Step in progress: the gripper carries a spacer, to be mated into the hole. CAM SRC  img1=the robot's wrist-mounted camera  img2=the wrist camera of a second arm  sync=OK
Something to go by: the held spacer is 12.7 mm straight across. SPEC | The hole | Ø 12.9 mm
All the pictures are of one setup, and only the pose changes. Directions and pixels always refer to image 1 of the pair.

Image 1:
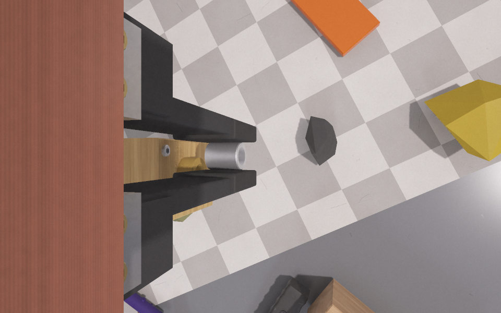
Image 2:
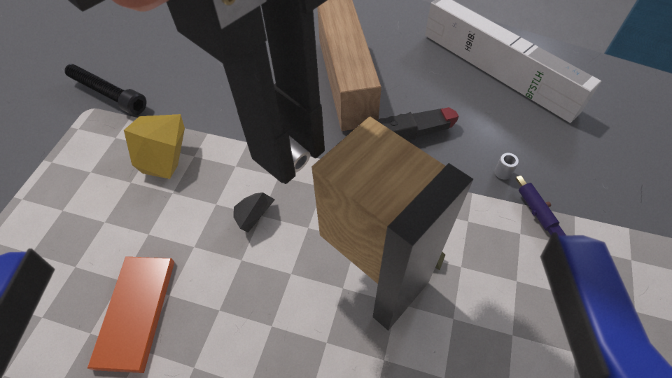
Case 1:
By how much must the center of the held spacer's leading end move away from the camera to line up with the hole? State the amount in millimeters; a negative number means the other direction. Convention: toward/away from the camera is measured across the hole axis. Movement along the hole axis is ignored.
+6.3
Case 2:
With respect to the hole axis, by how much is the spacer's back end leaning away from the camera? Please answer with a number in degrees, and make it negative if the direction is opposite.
-6
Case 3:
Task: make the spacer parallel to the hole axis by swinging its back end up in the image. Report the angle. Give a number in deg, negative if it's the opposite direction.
0
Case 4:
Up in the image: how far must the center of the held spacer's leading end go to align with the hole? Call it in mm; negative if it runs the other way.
-10.1
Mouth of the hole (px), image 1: (200, 176)
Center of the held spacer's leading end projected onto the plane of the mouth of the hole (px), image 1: (194, 156)
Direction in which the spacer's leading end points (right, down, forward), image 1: [-0.93, 0.00, 0.36]
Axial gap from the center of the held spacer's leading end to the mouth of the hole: 8.2 mm

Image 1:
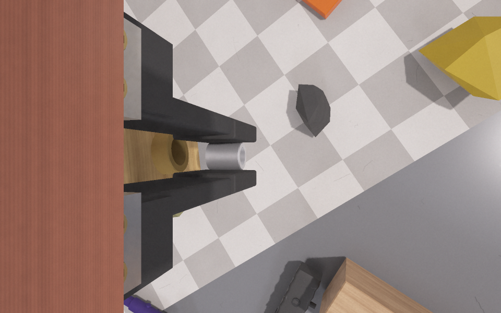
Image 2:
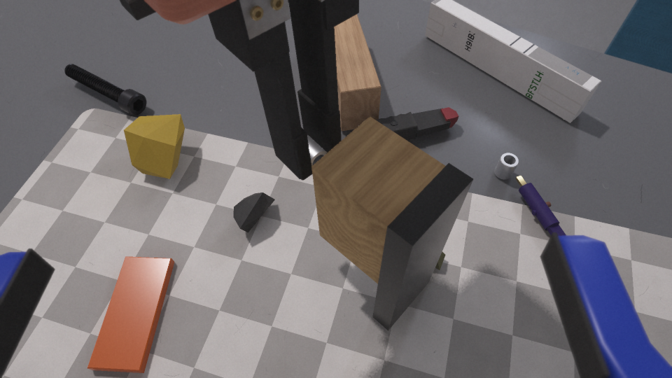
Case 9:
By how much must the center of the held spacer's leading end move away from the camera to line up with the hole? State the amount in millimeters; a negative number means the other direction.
-9.2
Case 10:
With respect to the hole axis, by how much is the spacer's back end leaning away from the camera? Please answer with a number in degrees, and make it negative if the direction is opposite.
+1
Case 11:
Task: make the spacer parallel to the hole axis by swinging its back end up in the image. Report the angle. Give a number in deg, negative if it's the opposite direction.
+7
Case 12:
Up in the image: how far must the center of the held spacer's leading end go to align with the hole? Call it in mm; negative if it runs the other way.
+4.2
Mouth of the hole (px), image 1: (178, 151)
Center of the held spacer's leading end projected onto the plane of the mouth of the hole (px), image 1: (189, 159)
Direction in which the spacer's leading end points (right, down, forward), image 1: [-0.96, 0.00, 0.27]
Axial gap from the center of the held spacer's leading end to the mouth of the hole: 11.1 mm

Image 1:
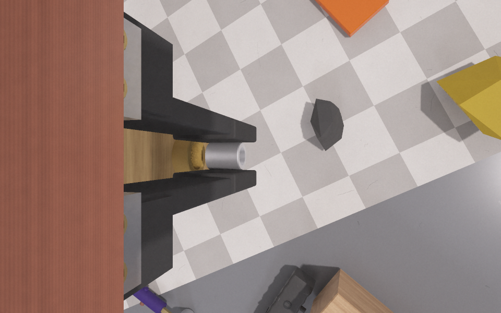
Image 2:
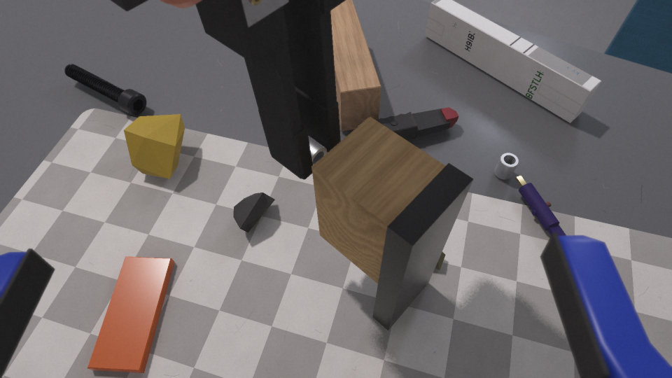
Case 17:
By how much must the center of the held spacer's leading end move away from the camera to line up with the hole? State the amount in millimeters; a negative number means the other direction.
0.0
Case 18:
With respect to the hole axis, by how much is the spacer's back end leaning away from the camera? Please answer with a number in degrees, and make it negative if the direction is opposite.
0
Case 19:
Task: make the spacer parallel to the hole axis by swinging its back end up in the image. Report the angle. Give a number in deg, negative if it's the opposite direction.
0
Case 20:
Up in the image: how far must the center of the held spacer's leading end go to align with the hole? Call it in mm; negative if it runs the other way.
0.0
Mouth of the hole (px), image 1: (197, 156)
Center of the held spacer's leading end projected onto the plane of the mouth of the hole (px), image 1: (197, 156)
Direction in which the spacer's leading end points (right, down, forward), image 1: [-0.95, 0.00, 0.31]
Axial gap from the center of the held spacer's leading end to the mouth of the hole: 7.1 mm
